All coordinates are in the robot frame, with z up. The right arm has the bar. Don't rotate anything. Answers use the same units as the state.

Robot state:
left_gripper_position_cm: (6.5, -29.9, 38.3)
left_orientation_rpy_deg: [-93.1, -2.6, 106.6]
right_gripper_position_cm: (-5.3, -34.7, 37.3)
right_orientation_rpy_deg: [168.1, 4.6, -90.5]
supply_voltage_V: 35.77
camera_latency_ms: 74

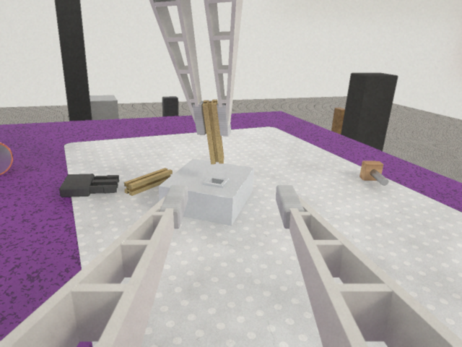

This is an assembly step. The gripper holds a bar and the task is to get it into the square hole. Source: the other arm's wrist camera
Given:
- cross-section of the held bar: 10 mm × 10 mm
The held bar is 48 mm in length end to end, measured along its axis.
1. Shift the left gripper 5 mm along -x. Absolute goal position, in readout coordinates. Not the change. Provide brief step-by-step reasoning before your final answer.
Now at (6.5, -29.9, 38.3)
Move by (-0.5, 0.0, 0.0)
x: 6.5 - 0.5 = 6.0
y: -29.9 + 0.0 = -29.9
z: 38.3 + 0.0 = 38.3
=> (6.0, -29.9, 38.3)
